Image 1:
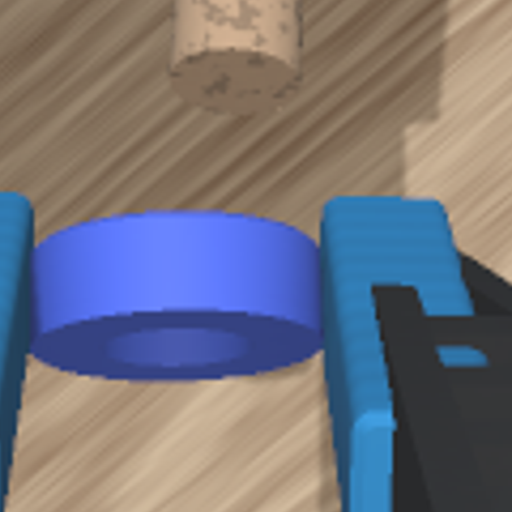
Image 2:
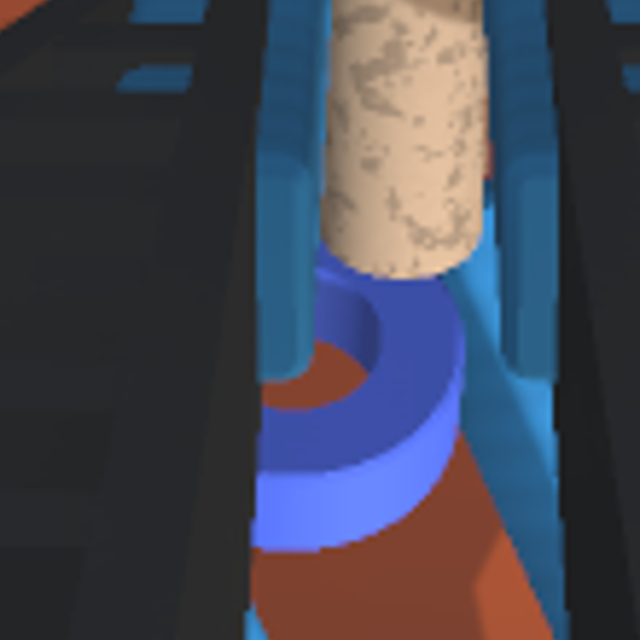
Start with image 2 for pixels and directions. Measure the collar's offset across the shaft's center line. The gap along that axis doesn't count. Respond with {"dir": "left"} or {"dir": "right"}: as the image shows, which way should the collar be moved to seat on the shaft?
{"dir": "right"}
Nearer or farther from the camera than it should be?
farther
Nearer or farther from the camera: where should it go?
nearer
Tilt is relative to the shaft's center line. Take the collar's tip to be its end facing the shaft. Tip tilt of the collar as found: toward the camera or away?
As found, the tip is tilted 10° toward the camera.
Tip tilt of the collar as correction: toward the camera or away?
As correction, the tip should be tilted 10° away from the camera.
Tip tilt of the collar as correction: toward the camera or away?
As correction, the tip should be tilted 10° away from the camera.
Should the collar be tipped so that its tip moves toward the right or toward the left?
Its tip should move toward the left.
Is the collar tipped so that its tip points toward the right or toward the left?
Its tip points toward the right.
